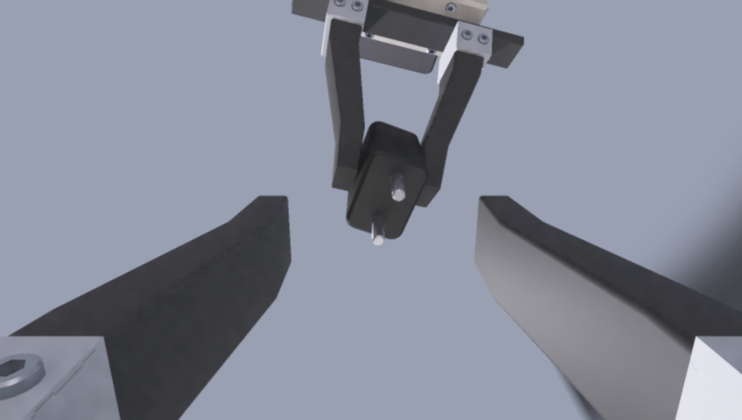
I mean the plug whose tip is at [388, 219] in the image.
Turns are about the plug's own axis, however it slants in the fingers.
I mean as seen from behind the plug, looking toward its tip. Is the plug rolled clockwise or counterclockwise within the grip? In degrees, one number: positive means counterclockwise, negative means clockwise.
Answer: 7
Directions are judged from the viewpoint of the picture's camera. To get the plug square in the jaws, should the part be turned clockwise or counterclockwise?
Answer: counterclockwise
